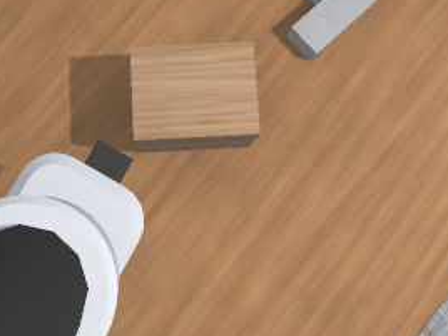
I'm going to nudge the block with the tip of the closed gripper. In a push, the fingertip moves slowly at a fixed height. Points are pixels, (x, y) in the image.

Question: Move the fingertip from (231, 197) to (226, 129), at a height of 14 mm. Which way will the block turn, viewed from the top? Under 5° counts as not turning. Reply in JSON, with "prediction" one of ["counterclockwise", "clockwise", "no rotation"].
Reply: {"prediction": "counterclockwise"}
